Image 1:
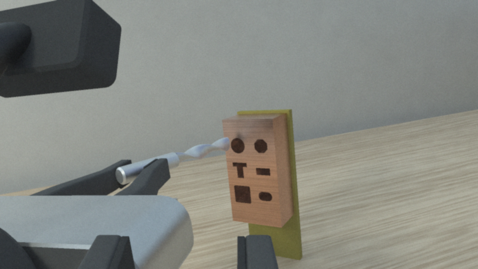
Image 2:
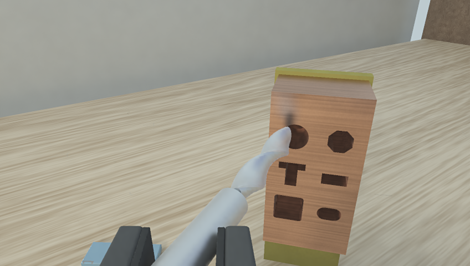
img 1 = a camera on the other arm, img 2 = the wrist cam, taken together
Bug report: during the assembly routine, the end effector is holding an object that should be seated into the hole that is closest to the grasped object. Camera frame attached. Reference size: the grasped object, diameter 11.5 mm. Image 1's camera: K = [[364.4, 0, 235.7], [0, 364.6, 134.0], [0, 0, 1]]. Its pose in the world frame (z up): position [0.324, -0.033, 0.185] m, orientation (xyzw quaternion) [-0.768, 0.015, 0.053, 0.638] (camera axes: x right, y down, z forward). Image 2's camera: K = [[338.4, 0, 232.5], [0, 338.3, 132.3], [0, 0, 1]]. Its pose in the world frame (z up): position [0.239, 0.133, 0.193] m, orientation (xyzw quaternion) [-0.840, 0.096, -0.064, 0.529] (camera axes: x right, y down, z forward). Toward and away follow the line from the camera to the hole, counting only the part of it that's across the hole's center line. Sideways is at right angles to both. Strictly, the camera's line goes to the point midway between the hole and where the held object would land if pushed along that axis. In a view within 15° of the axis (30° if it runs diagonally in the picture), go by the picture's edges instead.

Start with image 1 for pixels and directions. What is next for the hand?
Tilt the object's rear end 5.4° toward the bottom of the picture and 11.5° nearer to the camera, pivoting on its leading end. Move the object 0.52 cm toward the bottom of the picture and 0.20 cm nearer to the camera. Then guide it straight in.
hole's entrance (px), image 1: [237, 145]
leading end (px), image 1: [227, 143]
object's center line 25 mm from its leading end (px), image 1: [206, 150]
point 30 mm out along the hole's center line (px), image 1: [219, 154]
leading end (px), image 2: [285, 137]
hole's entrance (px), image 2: [294, 137]
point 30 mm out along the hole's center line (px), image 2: [289, 167]
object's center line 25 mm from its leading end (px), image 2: [266, 160]
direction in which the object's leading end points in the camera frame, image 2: [0.44, -0.37, 0.82]
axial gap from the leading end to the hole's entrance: 0.99 cm
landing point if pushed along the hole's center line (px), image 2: [287, 128]
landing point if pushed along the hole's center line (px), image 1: [233, 141]
